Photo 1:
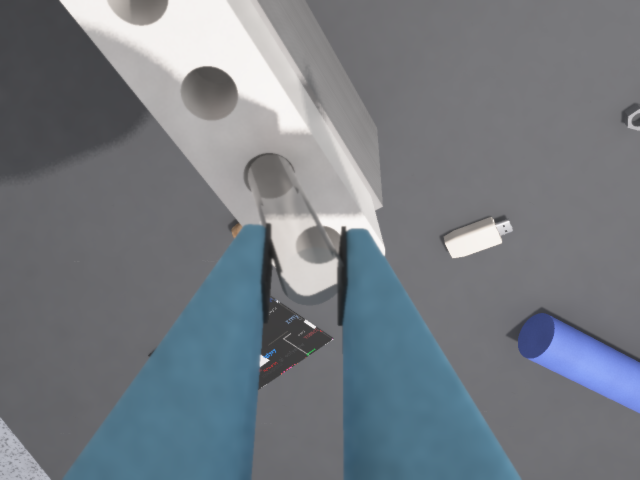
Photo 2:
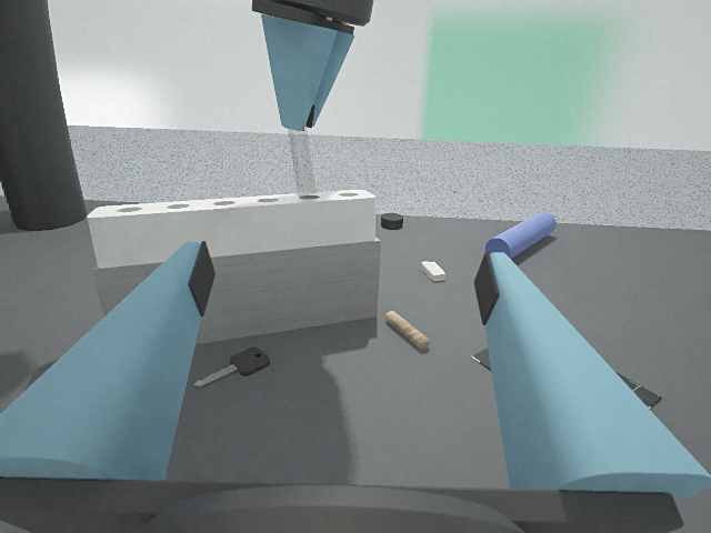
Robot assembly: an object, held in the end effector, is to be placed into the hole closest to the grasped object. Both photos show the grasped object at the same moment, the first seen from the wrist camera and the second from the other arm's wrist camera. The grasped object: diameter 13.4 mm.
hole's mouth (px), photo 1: [269, 176]
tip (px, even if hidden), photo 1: [270, 175]
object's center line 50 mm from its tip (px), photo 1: [301, 248]
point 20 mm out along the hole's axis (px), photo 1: [269, 212]
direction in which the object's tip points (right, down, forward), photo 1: [-0.21, -0.44, 0.87]
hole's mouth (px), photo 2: [309, 197]
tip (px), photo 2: [307, 195]
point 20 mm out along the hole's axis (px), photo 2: [307, 169]
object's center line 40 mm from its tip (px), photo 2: [298, 139]
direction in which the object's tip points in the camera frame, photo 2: [0.14, 0.98, 0.17]
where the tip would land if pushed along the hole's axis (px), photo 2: [307, 197]
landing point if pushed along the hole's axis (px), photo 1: [270, 172]

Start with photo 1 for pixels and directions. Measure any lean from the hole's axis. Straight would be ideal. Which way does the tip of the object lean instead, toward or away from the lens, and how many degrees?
Away from the lens, 10°

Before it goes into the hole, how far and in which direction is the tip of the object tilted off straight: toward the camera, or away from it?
10° away from the camera

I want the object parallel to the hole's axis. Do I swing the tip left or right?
right

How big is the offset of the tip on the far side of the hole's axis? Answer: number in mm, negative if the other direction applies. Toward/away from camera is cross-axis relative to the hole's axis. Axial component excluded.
-1

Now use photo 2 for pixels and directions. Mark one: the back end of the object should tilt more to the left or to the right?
right

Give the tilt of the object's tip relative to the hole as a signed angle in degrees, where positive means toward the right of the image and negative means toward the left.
+6°
